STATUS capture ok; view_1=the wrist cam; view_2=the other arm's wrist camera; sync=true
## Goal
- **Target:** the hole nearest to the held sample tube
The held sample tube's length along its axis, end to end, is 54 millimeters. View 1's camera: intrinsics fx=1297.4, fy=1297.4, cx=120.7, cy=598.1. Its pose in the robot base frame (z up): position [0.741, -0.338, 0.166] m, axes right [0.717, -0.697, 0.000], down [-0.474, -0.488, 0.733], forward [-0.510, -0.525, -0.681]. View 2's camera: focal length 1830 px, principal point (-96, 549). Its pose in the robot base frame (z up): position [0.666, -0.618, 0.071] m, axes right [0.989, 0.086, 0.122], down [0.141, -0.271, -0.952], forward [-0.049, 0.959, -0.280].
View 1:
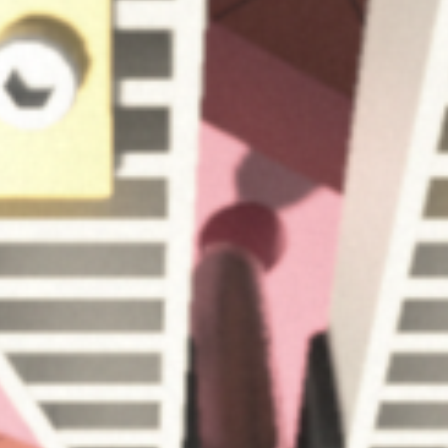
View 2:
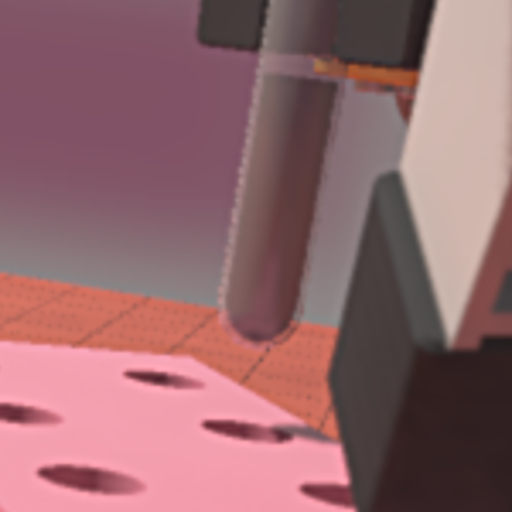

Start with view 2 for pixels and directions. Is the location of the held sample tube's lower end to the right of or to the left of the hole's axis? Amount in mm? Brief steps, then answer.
Leading end at (253, 347), hole at (246, 431)
Gap along the axis ≈ 9.0 mm
Pushed straight in, it lands at (239, 423)
Its miss has a component of 8.3 px to the left
Scale that way ≈ 8.71 px/mm
Offset = 8.3 / 8.71 = 1.0 mm
=> left, 1.0 mm
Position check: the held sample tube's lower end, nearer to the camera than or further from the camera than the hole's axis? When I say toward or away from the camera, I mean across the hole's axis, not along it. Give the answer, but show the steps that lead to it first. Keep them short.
View 2: leading end at (253, 347), hole at (246, 431)
View 1: leading end at (220, 264), hole at (242, 242)
Let g be the gap along the axis, d the offset away from view 2's camera, and s the offset to the right in view 2
s ≈ -0.9 mm
In view 2 it looks 9.6 mm out along the axis: 0.98 g + 0.19 d = 9.6
In view 1 it looks 2.0 mm out along the axis: 0.53 g - 0.75 d - 0.39 s = 2.0
Solving: g = 9.0 mm, d = 4.2 mm
=> further
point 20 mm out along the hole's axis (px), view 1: (254, 342)
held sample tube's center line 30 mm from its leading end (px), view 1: (236, 436)
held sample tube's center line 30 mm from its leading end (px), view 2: (300, 83)
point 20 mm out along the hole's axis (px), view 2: (277, 258)
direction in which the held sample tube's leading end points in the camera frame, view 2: [-0.12, 0.95, 0.28]
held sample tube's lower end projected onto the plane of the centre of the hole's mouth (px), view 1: (216, 221)
